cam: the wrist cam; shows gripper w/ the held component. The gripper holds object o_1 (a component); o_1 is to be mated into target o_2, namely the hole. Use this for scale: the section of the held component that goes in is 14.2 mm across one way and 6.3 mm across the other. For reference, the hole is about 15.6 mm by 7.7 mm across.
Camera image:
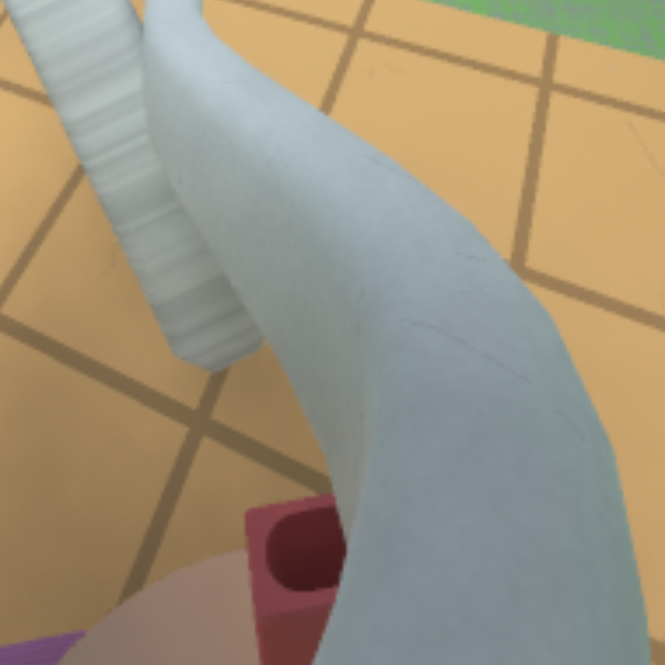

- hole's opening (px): (340, 543)
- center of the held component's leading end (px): (235, 349)
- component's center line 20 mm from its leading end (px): (167, 209)
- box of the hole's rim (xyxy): [265, 498, 416, 591]
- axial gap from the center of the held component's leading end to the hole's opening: 2 mm
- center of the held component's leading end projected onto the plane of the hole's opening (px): (237, 365)
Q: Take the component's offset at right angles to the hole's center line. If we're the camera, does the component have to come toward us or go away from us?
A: toward us
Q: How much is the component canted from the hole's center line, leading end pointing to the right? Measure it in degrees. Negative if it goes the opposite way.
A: +18
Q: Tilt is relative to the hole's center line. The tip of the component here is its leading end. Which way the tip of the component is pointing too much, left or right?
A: It points too much to the right.
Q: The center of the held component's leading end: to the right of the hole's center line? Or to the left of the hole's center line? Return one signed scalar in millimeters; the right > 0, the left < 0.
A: -9
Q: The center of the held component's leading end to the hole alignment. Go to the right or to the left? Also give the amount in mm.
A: right, 9 mm
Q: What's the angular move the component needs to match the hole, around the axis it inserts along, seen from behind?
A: 3 degrees counterclockwise
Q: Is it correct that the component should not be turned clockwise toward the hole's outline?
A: Yes
